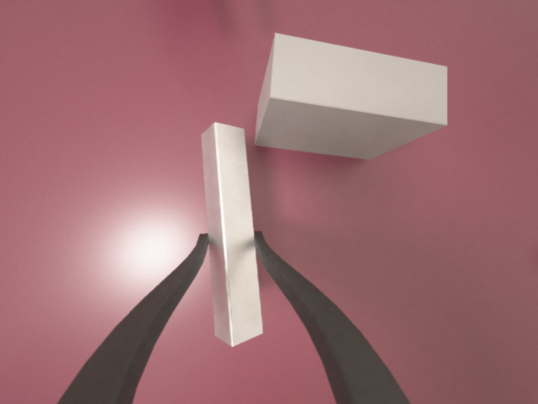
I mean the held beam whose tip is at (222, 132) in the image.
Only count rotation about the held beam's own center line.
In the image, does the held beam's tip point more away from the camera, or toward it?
away
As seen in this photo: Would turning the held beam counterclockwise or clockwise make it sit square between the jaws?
counterclockwise
